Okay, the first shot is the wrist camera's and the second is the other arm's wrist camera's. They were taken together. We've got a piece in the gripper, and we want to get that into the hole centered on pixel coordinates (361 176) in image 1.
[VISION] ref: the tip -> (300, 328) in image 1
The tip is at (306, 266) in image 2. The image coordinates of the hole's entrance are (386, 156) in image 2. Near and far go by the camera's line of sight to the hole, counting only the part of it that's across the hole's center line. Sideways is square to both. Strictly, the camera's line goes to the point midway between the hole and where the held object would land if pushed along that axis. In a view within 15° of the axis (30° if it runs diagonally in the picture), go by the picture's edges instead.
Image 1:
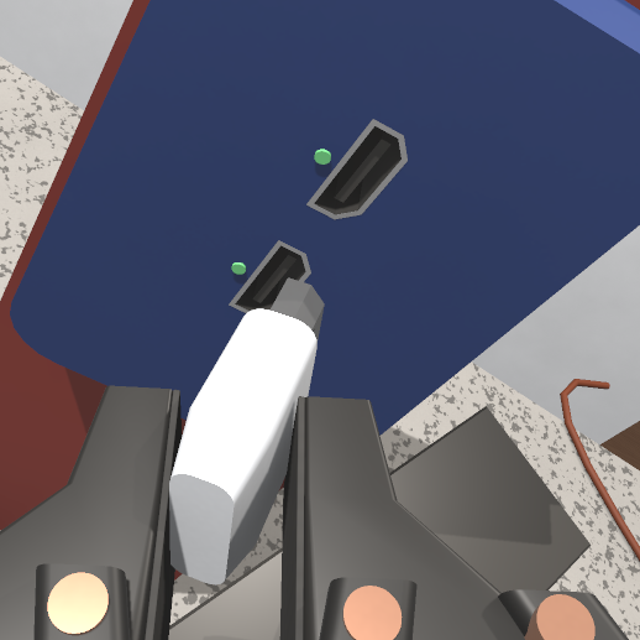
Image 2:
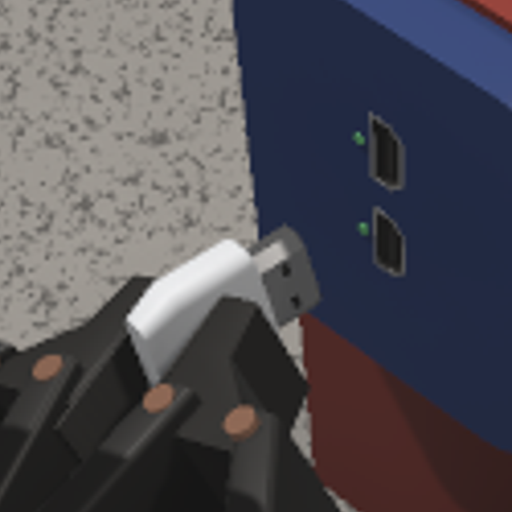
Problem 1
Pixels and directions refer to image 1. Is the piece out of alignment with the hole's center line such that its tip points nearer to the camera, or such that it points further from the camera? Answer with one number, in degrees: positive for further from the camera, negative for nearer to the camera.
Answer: 6
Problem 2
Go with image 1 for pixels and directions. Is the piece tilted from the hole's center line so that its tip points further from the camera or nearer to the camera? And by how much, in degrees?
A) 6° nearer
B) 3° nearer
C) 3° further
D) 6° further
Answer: D
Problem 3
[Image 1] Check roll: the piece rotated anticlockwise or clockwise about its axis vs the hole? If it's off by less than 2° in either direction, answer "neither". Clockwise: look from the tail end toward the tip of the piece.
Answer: Anticlockwise
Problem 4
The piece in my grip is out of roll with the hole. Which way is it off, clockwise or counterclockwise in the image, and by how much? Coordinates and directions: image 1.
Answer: Counterclockwise, by 23°.
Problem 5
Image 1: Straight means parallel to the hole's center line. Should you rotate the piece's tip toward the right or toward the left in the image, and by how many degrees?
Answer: Toward the left, 10°
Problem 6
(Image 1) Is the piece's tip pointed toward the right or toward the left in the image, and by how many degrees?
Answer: Toward the right, 10°
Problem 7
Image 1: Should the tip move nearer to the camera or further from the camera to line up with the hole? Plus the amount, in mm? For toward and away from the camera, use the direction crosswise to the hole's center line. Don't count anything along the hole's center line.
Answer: Nearer, 8.0 mm
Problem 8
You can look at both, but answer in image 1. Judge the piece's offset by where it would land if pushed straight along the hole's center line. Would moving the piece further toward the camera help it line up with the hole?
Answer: Yes
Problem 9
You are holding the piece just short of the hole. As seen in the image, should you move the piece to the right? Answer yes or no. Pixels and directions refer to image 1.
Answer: Yes
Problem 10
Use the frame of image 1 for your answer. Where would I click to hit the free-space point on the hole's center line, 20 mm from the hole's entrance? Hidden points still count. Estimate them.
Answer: (341, 296)
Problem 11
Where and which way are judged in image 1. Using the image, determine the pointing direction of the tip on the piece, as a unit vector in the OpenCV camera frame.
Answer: [0.33, -0.58, 0.74]
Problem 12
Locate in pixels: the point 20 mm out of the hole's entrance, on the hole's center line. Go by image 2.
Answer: (299, 239)
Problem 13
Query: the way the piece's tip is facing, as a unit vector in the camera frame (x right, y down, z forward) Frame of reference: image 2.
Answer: [0.78, -0.47, 0.41]
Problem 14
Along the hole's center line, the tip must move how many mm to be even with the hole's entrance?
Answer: 18.8 mm
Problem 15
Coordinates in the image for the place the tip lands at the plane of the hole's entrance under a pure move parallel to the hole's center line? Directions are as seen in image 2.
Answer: (385, 189)
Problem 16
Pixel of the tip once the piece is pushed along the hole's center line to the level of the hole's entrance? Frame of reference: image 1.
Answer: (323, 218)
